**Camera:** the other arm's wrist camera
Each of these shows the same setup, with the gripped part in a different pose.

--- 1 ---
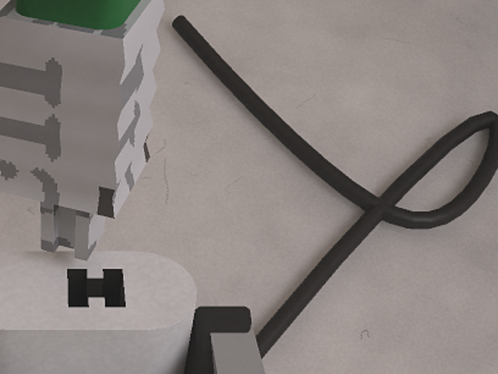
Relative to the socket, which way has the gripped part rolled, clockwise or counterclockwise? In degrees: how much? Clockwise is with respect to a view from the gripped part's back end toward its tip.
clockwise, 22°
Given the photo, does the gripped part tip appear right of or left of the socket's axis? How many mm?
left, 3 mm

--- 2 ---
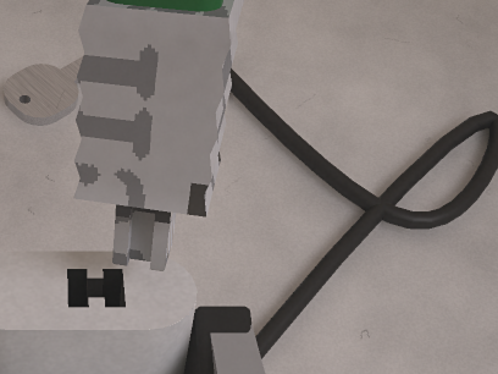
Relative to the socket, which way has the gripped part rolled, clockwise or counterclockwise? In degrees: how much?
clockwise, 15°
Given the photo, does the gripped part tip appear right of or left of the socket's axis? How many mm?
right, 6 mm

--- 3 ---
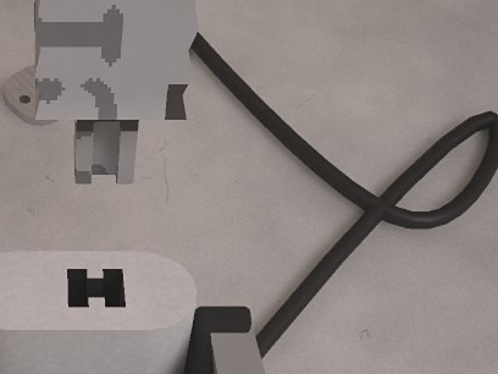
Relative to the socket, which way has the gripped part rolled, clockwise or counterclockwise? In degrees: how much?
0°
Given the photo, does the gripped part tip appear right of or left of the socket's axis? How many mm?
0 mm

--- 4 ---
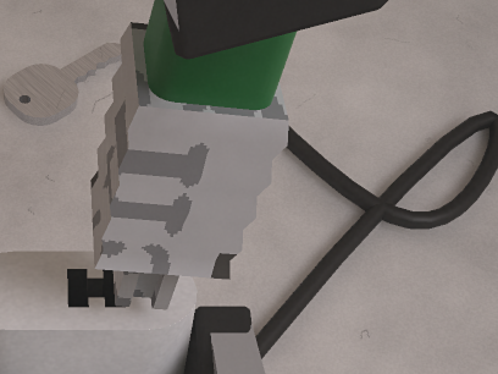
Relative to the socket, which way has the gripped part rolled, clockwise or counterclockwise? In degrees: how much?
0°
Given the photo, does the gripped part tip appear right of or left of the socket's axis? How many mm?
right, 6 mm

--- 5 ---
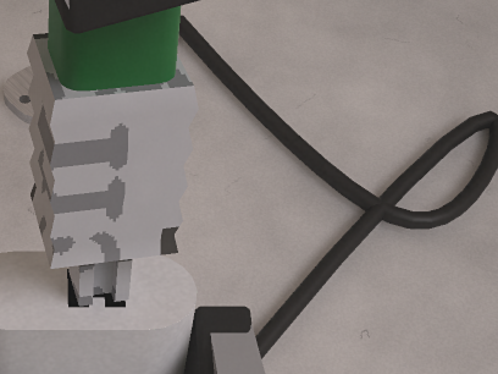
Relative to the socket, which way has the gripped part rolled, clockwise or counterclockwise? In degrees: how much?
counterclockwise, 10°
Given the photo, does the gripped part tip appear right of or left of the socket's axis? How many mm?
0 mm

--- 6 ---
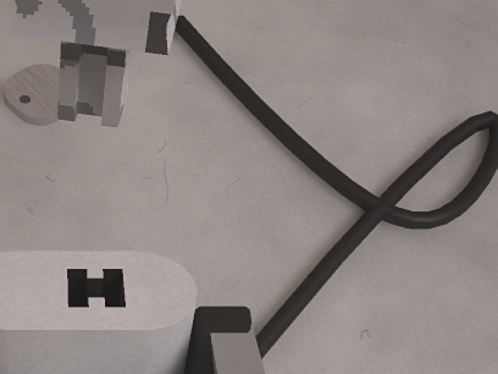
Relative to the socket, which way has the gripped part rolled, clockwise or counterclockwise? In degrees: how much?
clockwise, 12°
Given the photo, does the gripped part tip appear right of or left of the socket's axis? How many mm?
left, 1 mm

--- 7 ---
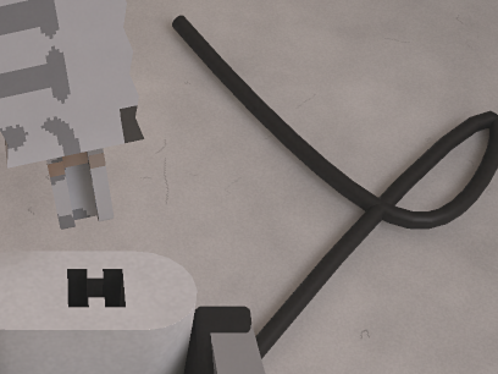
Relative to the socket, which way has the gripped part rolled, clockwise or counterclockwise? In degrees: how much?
counterclockwise, 5°
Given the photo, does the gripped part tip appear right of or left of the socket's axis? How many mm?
left, 2 mm

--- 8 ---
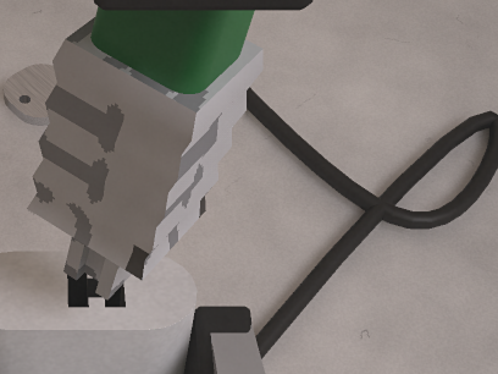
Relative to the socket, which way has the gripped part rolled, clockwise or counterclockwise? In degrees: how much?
clockwise, 35°
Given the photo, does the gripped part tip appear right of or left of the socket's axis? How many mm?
0 mm
